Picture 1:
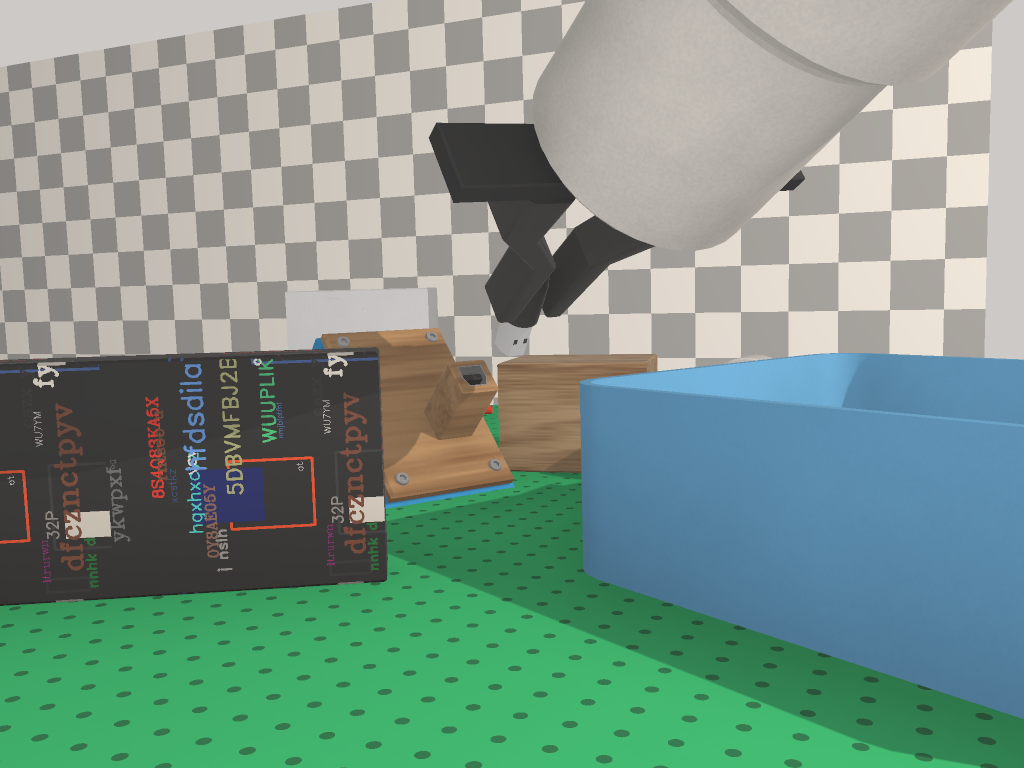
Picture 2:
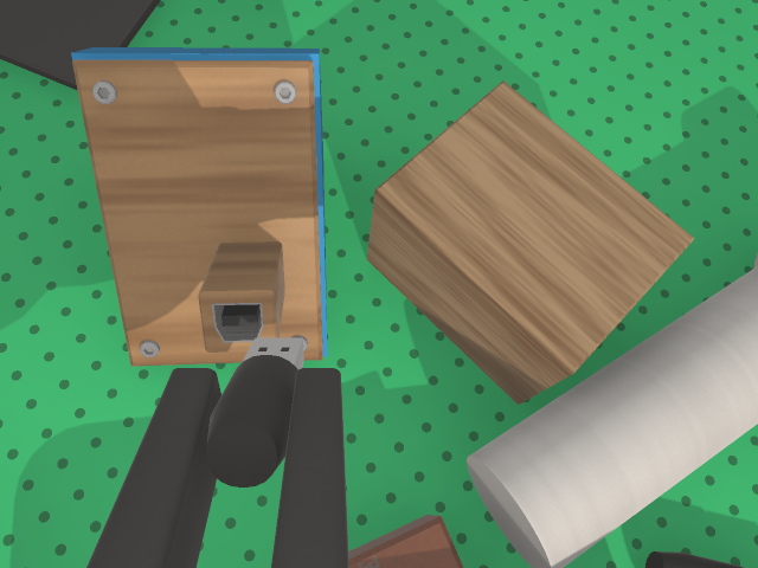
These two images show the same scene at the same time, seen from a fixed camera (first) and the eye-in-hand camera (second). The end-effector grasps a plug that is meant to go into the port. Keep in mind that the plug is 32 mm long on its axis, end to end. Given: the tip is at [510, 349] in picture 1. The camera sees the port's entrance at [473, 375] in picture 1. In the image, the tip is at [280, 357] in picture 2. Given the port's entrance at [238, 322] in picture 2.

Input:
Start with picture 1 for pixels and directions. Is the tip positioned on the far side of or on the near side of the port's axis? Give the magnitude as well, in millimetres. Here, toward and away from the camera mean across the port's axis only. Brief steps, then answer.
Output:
Picture 1: tip at [510, 349], port at [473, 375]
Picture 2: tip at [280, 357], port at [238, 322]
Let g be the gap along the axis, d the offset away from picture 1's camera, and s the offset to the right in picture 1
s ≈ 6.1 mm
In picture 1 it looks 12.7 mm out along the axis: 0.74 g + 0.67 d - 0.01 s = 12.7
In picture 2 it looks 4.2 mm out along the axis: 0.5 g - 0.76 d + 0.41 s = 4.2
Solving: g = 12.1 mm, d = 5.7 mm
=> 5.7 mm to the far side
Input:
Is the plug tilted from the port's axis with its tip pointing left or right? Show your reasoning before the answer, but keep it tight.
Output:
Tip at [510, 349]
10 mm back along its center line: [518, 323]
If it were straight, that would be at [522, 327]
The difference has a component of 6.0 px left
At about 3.27 px/mm, that's 6.0 / 3.27 = 1.8 mm
Its rear end leans asin(1.8 / 10) = 10° that way, so its tip points right
=> Right
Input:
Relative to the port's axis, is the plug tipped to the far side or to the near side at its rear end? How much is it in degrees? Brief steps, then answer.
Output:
If it were straight, the plug would be seen about 50° from end-on
It's seen about 56° from end-on
Its rear end leans 56 - 50 = 6° to the far side, so its tip points to the near side
=> 6° to the far side
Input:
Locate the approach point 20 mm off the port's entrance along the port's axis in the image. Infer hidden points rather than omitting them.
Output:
[497, 332]
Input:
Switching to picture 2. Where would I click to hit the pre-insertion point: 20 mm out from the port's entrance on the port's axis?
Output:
[222, 385]
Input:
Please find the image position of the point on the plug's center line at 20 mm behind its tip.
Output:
[258, 411]
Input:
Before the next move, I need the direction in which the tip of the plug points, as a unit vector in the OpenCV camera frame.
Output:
[-0.01, -0.26, 0.97]
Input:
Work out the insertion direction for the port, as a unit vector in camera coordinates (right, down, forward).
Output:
[-0.08, -0.43, 0.90]
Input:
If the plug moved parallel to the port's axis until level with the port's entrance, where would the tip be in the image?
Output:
[284, 323]
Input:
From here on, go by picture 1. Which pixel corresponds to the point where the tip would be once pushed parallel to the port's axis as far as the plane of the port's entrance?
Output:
[496, 374]
